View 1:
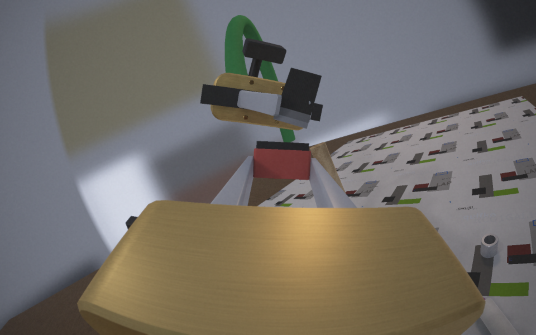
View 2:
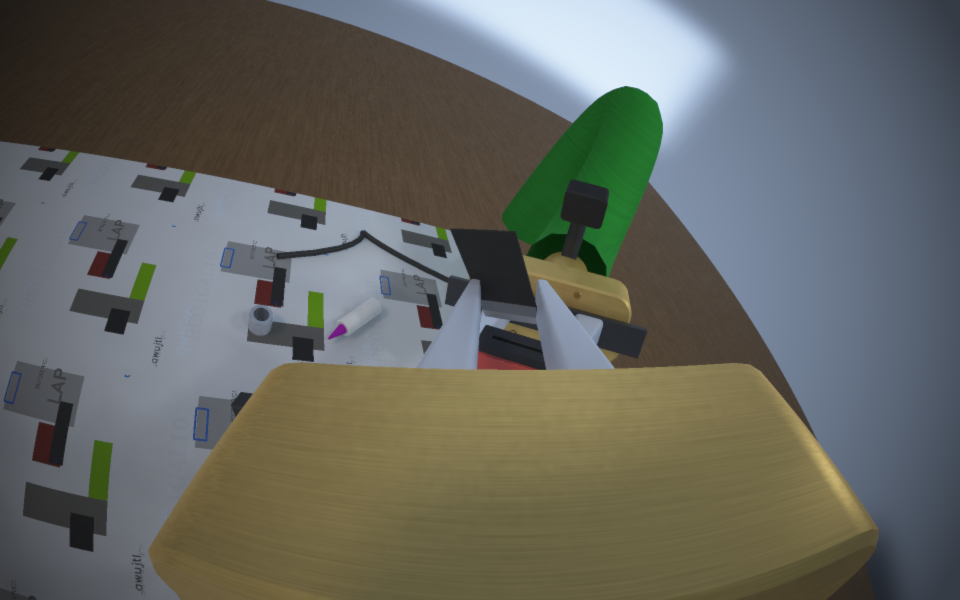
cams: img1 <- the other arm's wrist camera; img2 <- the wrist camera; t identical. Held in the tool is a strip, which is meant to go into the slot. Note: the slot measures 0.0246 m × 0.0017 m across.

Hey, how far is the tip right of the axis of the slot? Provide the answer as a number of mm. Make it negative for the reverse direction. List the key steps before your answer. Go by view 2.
Tip at (512, 319), slot at (519, 344)
Gap along the axis ≈ 12.9 mm
Pushed straight in, it lands at (508, 342)
Its miss has a component of 10.7 px left
Scale that way ≈ 2.4 px/mm
Offset = 10.7 / 2.4 = 4.5 mm
So: -4.5
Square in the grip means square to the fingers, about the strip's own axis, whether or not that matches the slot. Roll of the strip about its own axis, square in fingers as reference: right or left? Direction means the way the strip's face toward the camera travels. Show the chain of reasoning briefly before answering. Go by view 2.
Across its tip, its midline runs from (485, 315) to (540, 323)
Square in the fingers, that would run from (483, 324) to (542, 314)
So it's rolled about 23° left
So: Left
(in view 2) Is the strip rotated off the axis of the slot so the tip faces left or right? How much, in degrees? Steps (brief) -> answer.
Tip at (512, 319)
30 mm back along its center line: (493, 263)
If it were straight, that would be at (521, 254)
The difference has a component of 26.3 px left
At about 2.87 px/mm, that's 26.3 / 2.87 = 9.2 mm
Its back end leans asin(9.2 / 30) = 18° that way, so its tip points right
So: Right, 18°
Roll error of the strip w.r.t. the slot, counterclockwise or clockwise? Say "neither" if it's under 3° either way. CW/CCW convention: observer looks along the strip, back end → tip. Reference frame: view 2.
Clockwise
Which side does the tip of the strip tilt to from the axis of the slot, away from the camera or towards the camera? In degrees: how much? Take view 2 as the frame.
Away, 11°
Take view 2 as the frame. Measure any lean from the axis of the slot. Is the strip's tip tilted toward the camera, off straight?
No.
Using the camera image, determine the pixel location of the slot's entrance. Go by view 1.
(282, 142)
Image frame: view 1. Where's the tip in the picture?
(289, 123)
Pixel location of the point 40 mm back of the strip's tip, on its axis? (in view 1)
(304, 76)
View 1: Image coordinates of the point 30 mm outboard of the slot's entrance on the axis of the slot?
(284, 98)
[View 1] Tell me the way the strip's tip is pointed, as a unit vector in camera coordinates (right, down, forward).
[-0.31, 0.94, -0.14]
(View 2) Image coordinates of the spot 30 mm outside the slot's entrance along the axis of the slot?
(529, 285)
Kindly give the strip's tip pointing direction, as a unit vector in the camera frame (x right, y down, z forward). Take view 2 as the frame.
[0.28, 0.69, 0.67]
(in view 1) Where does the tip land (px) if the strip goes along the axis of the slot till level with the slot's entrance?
(289, 142)
